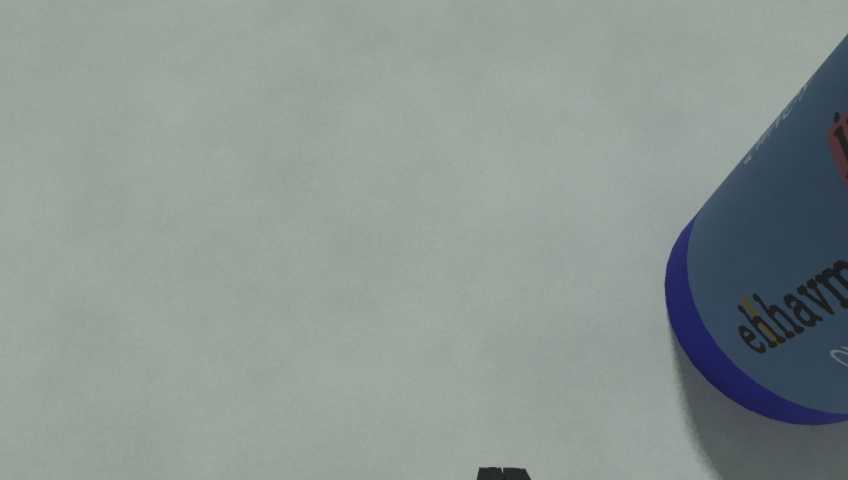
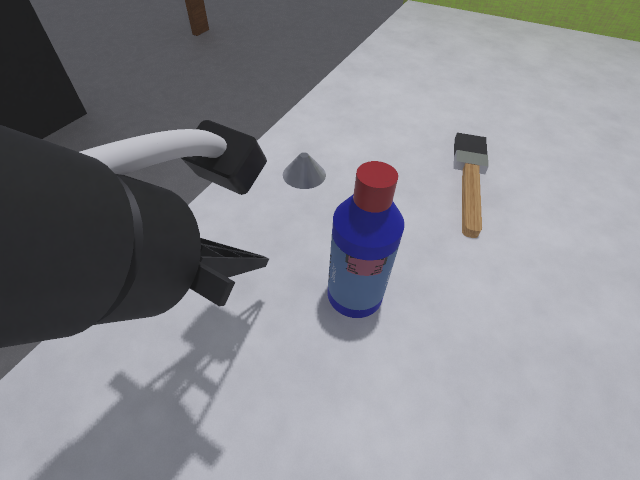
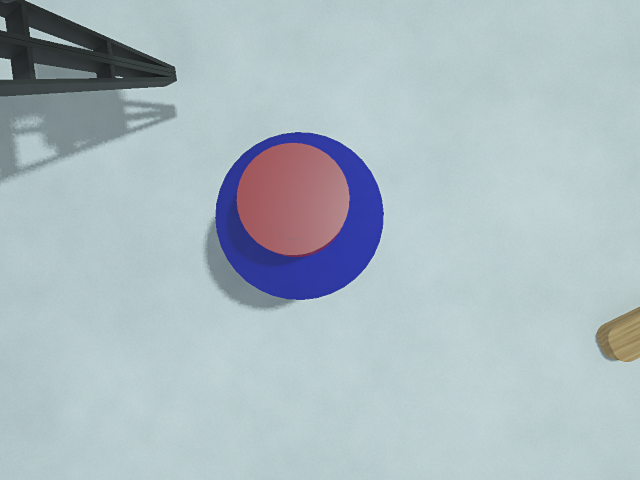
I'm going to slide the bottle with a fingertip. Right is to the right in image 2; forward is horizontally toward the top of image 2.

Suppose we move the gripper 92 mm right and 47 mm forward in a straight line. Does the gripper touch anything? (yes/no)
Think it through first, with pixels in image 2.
Path of the gripper's tip: (264, 261) to (366, 223)
Height above the table: 53 mm to 53 mm
After 67 mm, a finger hits the bottle at (333, 229).
Answer: yes
